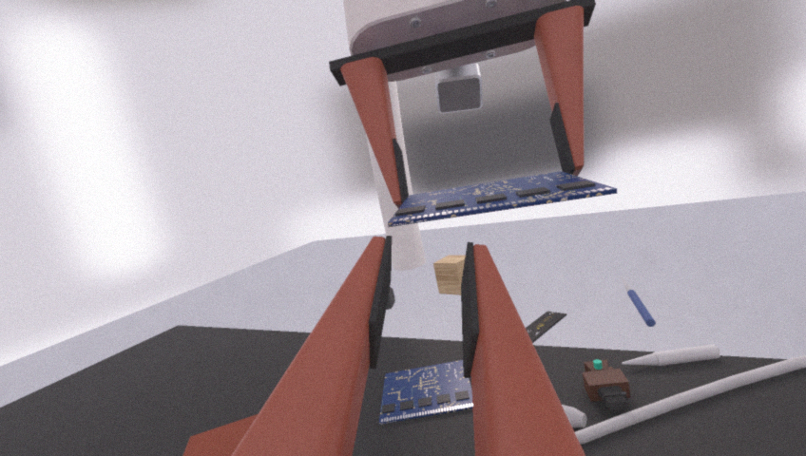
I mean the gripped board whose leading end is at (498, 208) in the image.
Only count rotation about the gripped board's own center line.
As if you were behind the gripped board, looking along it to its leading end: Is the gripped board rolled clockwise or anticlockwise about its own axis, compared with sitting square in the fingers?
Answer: Anticlockwise
